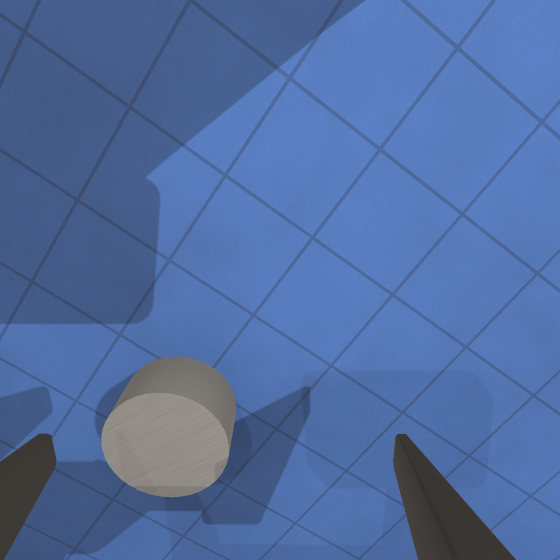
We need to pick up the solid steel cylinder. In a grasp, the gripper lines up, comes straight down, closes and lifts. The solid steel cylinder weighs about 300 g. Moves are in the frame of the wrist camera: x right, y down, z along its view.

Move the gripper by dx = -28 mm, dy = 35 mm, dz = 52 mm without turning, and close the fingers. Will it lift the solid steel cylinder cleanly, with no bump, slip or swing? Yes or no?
No

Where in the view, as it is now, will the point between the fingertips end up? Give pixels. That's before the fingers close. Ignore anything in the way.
(169, 486)

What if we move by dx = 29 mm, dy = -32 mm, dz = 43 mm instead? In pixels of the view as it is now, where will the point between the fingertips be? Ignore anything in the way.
(316, 316)

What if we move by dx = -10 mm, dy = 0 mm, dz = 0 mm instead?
(185, 446)

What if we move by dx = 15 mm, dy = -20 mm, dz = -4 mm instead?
(277, 377)

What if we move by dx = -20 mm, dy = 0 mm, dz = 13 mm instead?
(162, 431)
